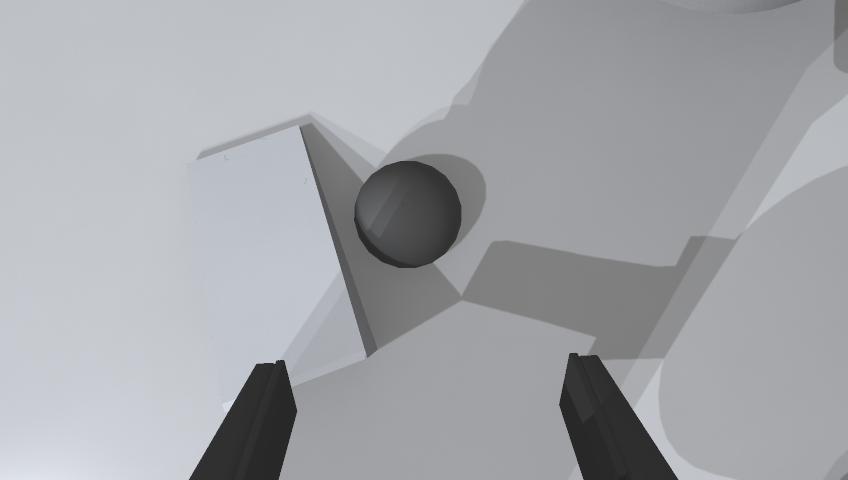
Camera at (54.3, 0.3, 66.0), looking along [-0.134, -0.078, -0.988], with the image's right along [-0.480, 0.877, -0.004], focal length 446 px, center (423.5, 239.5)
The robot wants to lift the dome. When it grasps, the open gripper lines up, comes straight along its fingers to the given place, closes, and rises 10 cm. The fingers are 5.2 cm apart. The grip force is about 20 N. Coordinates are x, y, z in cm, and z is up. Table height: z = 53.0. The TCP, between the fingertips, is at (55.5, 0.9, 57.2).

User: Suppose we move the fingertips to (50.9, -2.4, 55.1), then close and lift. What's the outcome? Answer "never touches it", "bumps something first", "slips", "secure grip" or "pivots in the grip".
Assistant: never touches it

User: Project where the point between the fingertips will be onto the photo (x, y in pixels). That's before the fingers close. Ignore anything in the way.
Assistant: (399, 142)

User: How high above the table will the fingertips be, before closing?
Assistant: 2.1 cm

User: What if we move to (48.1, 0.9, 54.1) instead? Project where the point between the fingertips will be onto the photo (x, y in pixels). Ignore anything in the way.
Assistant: (553, 123)

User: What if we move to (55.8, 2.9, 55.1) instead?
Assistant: (495, 421)
